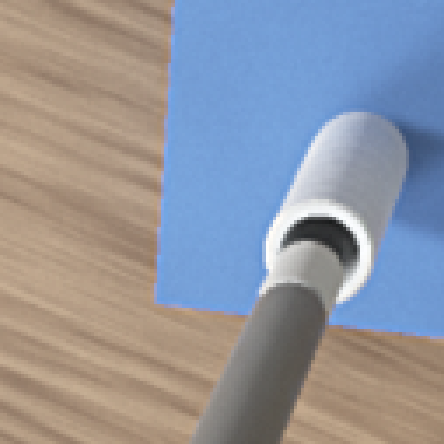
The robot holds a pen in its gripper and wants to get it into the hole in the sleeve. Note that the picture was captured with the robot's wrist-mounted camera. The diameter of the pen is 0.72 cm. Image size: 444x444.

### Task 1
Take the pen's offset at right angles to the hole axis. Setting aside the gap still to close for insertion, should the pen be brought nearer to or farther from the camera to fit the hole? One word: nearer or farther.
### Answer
farther

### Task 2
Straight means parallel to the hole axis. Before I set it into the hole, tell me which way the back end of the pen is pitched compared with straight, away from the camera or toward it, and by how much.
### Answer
Away from the camera by 3°
